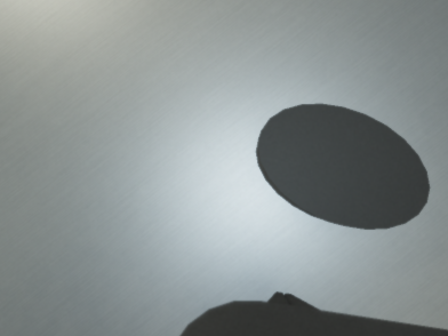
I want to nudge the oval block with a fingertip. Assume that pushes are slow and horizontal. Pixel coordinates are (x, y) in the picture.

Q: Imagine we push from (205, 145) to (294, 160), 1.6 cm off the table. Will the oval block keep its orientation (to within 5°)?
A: Yes
